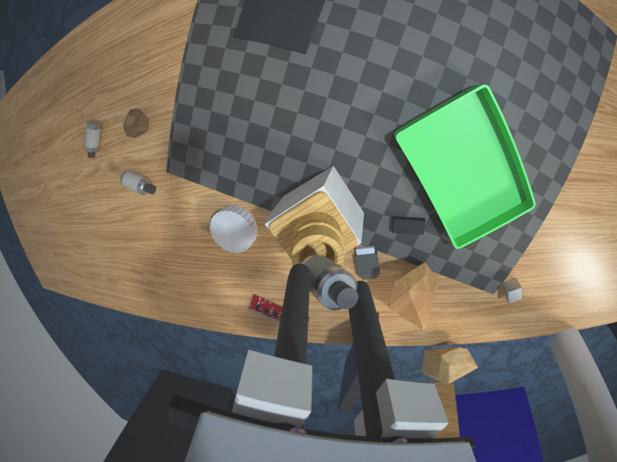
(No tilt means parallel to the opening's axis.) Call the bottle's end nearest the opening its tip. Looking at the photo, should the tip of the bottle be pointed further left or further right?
It should be pointed further right.

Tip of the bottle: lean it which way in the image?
Right

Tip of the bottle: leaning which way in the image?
Left

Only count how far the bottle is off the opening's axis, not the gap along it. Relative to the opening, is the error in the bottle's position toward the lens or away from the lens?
Away from the lens

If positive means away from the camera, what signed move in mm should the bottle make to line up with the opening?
-4 mm

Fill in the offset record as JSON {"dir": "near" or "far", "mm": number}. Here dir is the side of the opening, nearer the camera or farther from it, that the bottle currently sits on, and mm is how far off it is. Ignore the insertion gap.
{"dir": "far", "mm": 4}

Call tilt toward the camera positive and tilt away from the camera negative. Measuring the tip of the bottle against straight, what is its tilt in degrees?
-13°

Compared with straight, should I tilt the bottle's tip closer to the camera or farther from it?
Closer to the camera.

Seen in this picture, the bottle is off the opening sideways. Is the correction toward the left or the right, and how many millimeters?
Toward the right, 2 mm
